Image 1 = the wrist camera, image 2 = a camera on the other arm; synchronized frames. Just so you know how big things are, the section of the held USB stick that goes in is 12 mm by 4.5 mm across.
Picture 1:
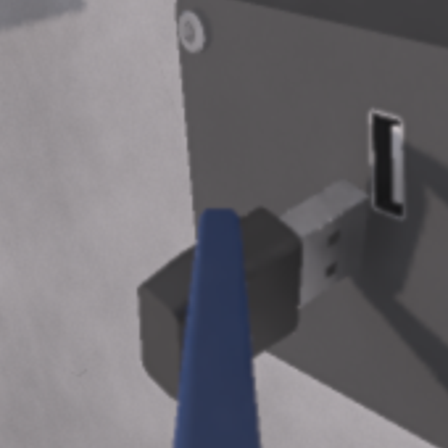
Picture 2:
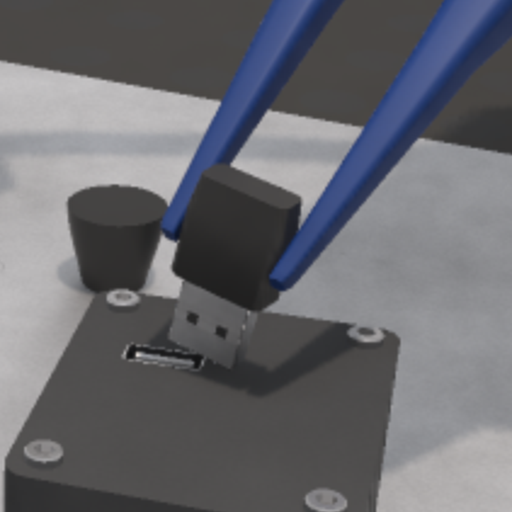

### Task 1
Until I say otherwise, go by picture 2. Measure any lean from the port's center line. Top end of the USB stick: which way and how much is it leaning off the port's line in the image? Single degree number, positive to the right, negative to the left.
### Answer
9°

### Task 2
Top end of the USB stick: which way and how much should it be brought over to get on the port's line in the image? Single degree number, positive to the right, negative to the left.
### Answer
-9°

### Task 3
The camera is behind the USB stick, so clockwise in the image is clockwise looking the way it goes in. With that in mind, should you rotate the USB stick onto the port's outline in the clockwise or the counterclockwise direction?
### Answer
Rotate it in the counterclockwise direction.

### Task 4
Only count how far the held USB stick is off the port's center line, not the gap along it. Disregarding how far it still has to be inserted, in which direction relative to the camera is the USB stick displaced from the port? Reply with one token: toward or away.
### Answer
toward

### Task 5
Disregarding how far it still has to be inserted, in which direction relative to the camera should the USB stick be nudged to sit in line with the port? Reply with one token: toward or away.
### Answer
away

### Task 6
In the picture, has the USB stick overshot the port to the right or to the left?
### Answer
It has overshot to the right.
